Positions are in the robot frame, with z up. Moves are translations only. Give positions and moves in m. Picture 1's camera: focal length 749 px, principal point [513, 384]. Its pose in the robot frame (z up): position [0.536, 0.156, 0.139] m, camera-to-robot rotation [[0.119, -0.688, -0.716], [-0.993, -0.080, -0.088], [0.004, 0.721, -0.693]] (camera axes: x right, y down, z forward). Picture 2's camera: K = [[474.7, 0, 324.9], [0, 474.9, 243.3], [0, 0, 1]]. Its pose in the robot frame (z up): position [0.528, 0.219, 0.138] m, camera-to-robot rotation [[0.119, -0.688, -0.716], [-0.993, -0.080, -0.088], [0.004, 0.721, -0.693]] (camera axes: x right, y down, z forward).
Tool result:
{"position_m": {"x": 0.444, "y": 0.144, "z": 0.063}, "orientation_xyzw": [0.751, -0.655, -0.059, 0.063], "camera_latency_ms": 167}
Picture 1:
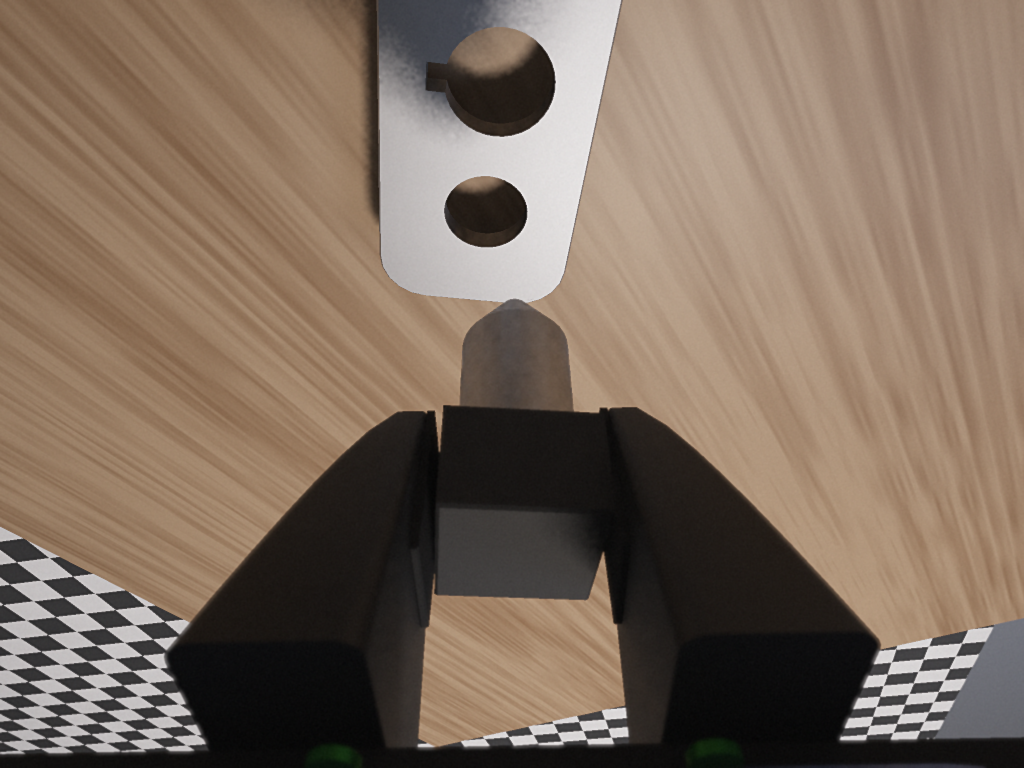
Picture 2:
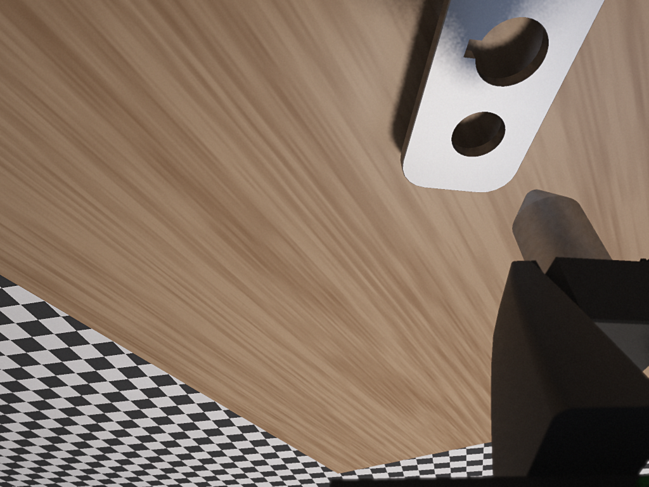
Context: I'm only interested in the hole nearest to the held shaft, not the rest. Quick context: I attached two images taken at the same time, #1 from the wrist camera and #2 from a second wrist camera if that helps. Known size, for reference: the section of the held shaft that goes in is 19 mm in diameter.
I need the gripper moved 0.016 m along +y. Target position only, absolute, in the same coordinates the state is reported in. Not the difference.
{"x": 0.444, "y": 0.160, "z": 0.063}
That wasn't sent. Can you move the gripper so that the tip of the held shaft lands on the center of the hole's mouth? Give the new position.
{"x": 0.438, "y": 0.150, "z": 0.023}
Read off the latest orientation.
[0.751, -0.655, -0.059, 0.063]
